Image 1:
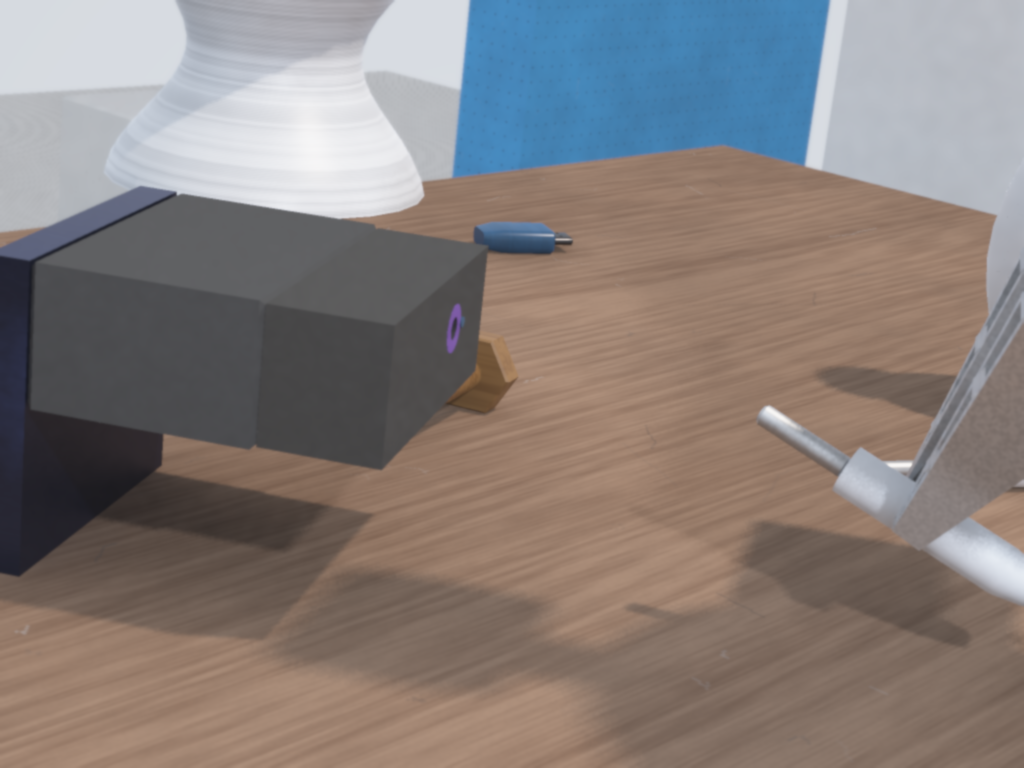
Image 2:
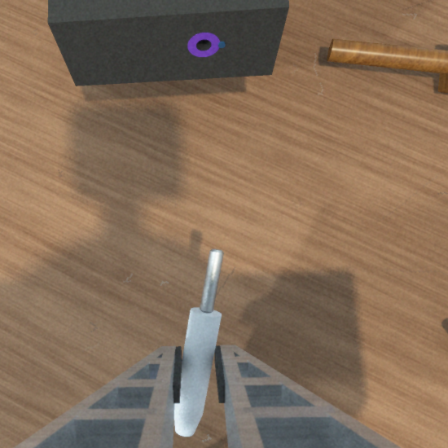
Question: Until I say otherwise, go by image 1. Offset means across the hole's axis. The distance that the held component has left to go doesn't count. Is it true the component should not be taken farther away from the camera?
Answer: Yes
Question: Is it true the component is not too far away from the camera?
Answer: No
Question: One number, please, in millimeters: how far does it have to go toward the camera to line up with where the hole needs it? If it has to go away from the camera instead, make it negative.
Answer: +4 mm
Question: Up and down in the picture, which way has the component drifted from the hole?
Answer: Down
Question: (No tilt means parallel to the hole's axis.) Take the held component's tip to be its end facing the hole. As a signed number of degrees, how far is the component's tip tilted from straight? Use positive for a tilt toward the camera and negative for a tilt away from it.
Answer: -5°
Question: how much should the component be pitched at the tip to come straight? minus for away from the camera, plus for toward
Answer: +5°
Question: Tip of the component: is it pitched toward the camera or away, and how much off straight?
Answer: Away, 5°
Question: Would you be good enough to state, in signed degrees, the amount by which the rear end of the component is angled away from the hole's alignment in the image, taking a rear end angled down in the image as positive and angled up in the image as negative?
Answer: +23°
